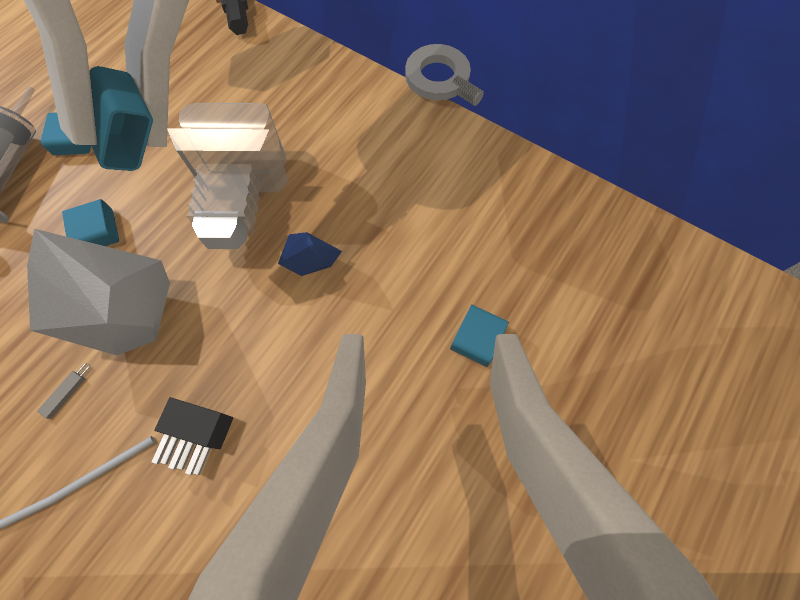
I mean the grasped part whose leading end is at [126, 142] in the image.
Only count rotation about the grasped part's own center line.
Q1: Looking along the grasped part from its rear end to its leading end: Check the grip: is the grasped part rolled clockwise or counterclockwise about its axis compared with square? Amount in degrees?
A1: counterclockwise, 6.8 degrees

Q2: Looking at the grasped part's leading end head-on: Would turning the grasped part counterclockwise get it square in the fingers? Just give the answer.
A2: yes
